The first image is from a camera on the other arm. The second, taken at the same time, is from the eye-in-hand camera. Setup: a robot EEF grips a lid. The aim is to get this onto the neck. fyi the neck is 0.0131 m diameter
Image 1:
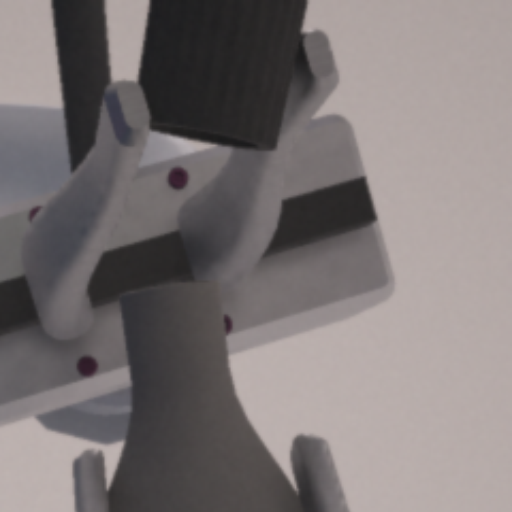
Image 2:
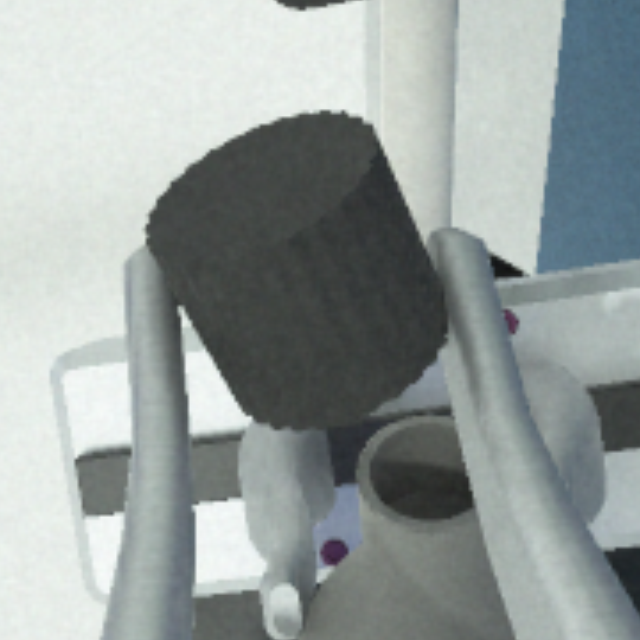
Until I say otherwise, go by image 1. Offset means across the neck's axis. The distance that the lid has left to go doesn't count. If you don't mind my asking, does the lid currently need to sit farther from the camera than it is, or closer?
closer
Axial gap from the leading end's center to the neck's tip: 18 mm
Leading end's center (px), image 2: [340, 348]
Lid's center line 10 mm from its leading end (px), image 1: [219, 47]

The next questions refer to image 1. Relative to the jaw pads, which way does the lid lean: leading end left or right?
Left
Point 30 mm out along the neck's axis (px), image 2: [422, 222]
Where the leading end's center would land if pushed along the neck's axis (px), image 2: [353, 480]

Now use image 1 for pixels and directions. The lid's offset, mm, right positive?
7 mm

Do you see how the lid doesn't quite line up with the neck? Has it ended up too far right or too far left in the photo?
It's ended up too far right.
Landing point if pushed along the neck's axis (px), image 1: [220, 281]
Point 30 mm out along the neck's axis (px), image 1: [135, 35]

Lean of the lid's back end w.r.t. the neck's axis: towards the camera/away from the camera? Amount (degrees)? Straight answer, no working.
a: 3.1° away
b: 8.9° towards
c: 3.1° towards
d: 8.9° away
b

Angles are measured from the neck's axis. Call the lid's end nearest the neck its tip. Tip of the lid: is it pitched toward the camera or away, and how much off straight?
Away, 8.9°
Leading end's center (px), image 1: [203, 136]
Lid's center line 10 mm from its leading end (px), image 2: [290, 250]
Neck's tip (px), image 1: [168, 288]
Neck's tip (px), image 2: [430, 470]

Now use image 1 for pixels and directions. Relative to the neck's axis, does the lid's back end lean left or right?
Right
